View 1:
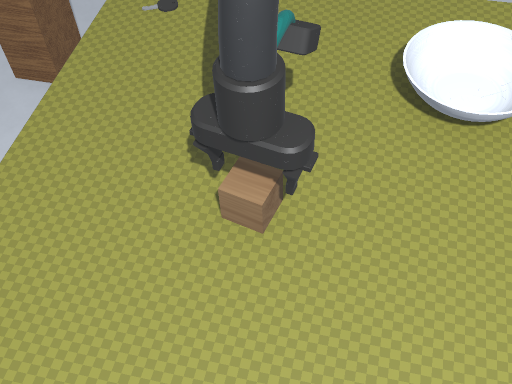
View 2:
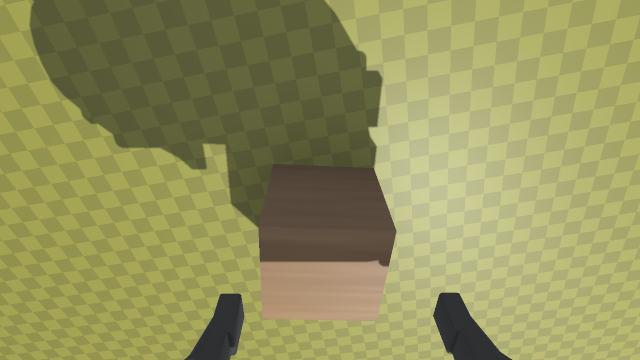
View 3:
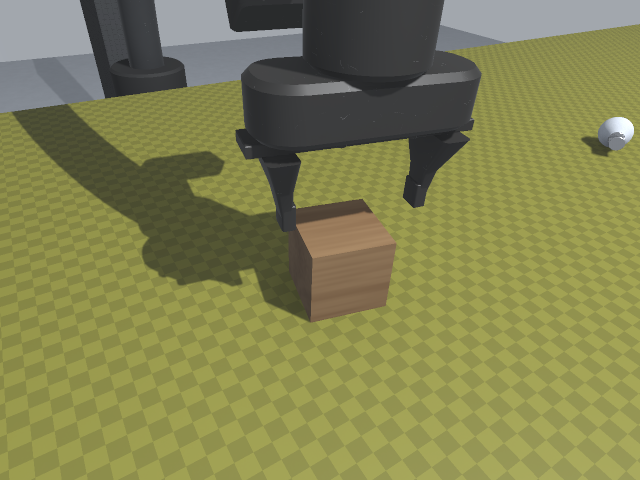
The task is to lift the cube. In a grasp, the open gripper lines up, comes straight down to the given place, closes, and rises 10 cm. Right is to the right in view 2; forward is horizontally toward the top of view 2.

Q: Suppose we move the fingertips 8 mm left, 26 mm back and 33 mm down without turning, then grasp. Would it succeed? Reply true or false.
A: true

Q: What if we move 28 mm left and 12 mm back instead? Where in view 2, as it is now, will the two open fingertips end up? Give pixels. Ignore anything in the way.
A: (168, 330) and (352, 329)

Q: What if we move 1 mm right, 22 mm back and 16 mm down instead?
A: (257, 310) and (415, 310)

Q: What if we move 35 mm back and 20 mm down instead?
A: (261, 320) and (406, 320)

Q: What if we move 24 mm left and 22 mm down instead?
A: (193, 259) and (358, 259)

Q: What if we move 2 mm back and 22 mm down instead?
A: (254, 262) and (416, 262)

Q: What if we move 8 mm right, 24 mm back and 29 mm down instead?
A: (279, 287) and (423, 287)

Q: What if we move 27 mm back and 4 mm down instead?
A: (253, 342) and (420, 341)
